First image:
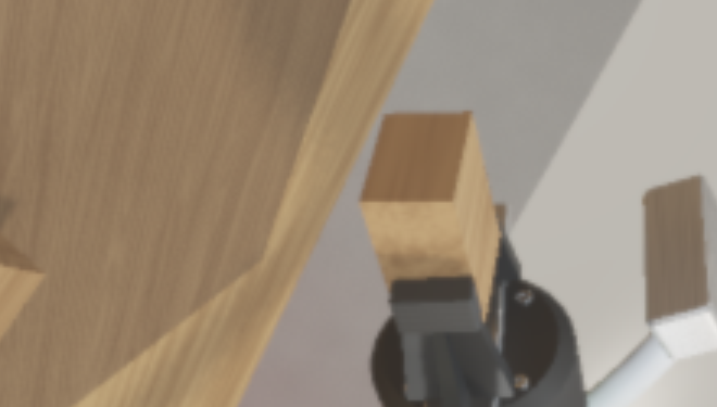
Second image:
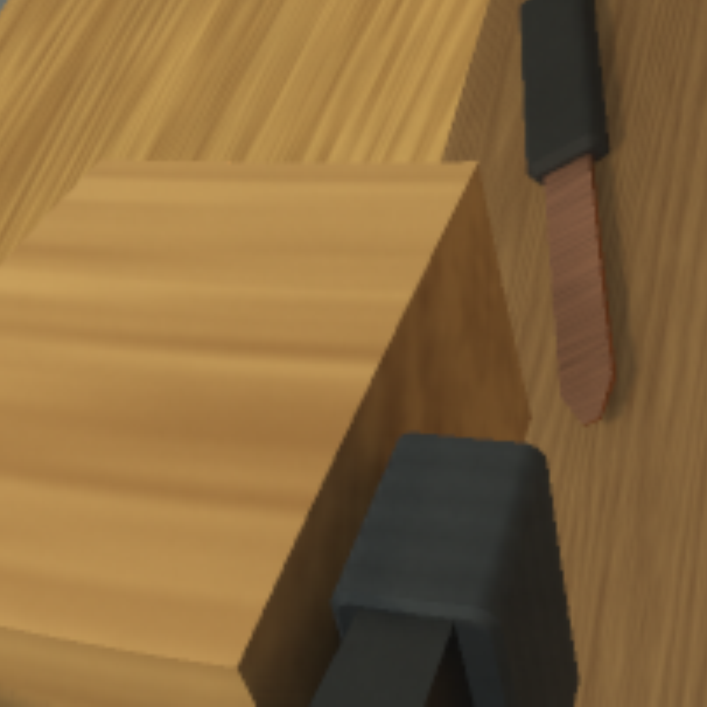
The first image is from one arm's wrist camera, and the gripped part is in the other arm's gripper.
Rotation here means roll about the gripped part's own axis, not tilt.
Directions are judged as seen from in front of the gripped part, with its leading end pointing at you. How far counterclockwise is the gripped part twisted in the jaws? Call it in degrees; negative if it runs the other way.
-4.4
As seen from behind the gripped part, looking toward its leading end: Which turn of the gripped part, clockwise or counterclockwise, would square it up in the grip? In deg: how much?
4.4 degrees clockwise
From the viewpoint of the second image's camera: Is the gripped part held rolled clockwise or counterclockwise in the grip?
counterclockwise
